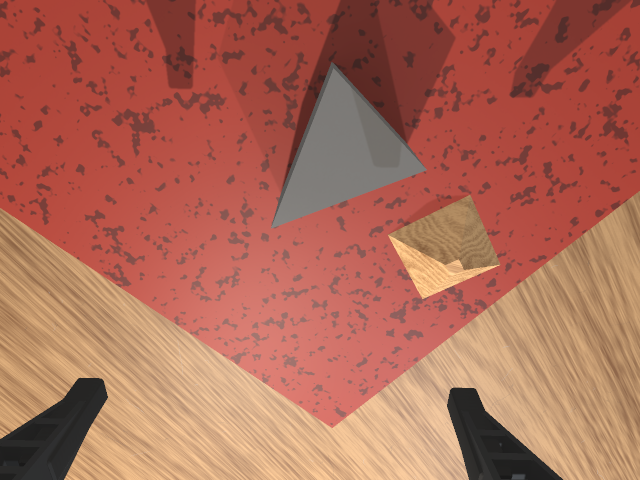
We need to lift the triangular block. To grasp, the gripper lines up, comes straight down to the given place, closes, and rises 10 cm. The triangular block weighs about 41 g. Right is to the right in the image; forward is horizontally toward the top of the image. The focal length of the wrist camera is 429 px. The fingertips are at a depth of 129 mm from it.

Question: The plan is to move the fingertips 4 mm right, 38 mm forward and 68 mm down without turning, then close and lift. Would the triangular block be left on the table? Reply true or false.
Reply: false

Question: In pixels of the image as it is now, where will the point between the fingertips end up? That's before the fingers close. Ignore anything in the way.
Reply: (300, 197)

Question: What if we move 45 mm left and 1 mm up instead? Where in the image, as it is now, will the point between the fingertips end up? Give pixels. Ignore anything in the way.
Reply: (127, 394)
